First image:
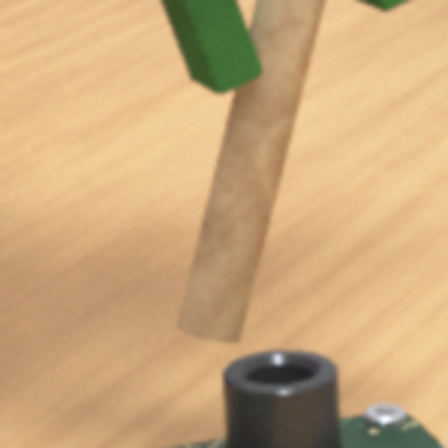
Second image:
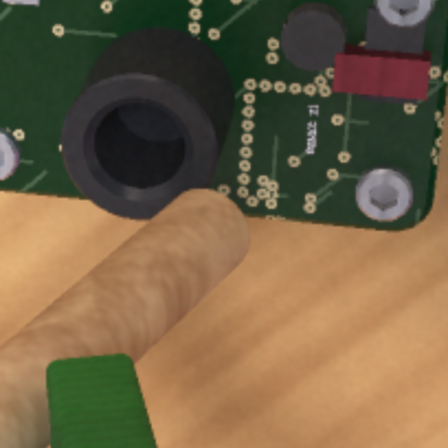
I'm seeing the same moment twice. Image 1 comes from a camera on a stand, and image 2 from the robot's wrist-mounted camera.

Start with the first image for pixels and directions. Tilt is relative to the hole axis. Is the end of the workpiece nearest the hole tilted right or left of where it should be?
left
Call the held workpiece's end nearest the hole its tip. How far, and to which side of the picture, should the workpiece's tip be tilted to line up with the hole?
17° to the right
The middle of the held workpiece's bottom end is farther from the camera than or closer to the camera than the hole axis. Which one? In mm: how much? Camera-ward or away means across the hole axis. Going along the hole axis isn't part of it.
Farther, 3.3 mm
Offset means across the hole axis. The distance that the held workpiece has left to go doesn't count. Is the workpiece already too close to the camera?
No
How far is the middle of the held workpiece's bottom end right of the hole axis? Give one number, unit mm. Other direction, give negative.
-10.0
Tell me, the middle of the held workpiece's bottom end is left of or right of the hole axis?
Left
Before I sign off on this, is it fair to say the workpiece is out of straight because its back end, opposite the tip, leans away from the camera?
Yes
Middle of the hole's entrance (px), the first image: (279,369)
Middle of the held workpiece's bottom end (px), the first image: (208,332)
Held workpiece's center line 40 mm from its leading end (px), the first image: (274,66)
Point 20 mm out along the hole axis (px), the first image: (273,239)
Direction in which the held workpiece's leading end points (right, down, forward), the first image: [-0.21, 0.95, 0.24]
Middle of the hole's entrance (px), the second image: (137,149)
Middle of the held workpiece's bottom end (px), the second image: (208,230)
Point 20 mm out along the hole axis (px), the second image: (103,229)
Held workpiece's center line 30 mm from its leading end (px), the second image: (66,357)
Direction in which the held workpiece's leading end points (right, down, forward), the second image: [0.52, -0.40, 0.75]
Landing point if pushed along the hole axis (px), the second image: (214,210)
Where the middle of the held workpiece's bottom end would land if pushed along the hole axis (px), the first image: (210,365)
